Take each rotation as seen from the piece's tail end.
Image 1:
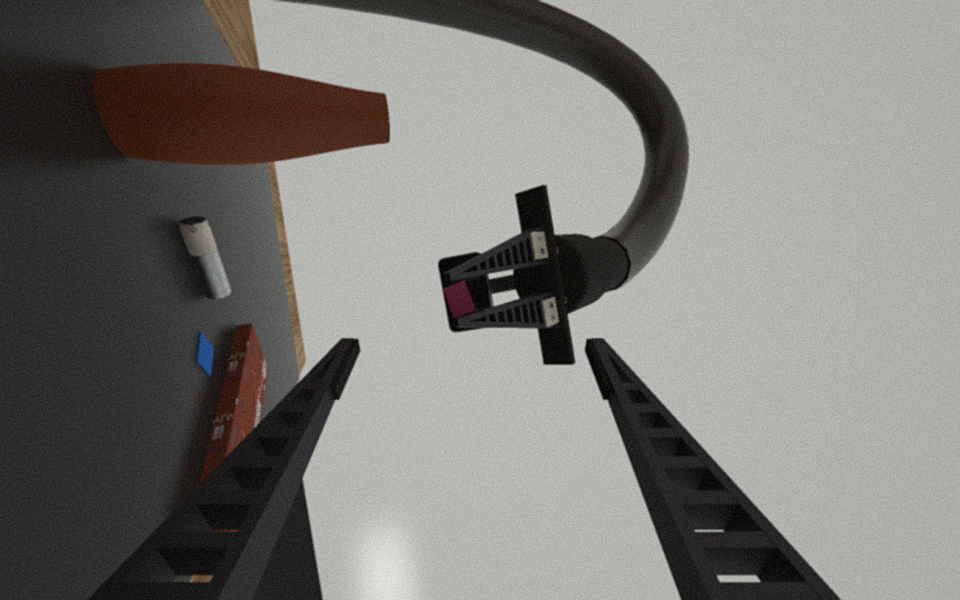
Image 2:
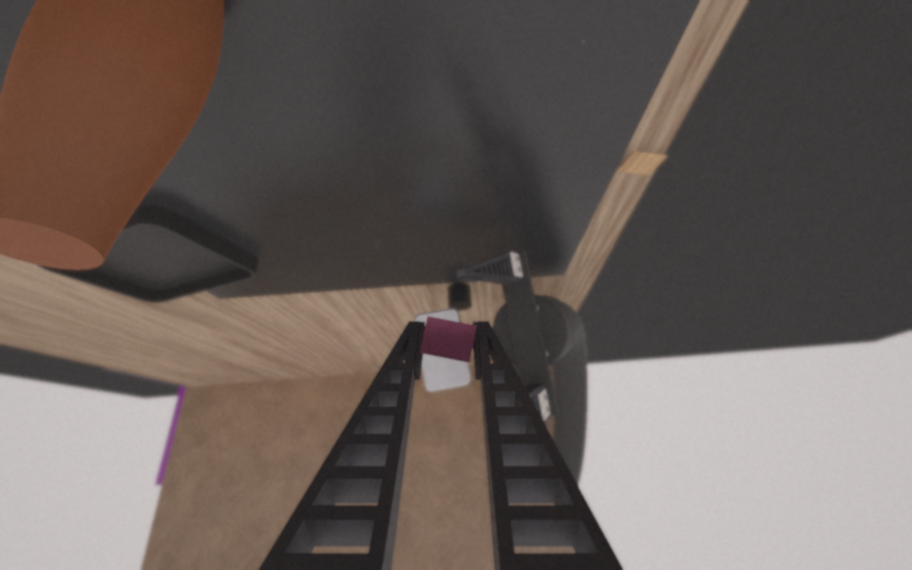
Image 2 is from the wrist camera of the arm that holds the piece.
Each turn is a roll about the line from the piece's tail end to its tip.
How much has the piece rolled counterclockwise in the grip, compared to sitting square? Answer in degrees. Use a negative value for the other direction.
-11

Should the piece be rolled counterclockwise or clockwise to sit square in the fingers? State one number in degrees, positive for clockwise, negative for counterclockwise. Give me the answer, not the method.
-11
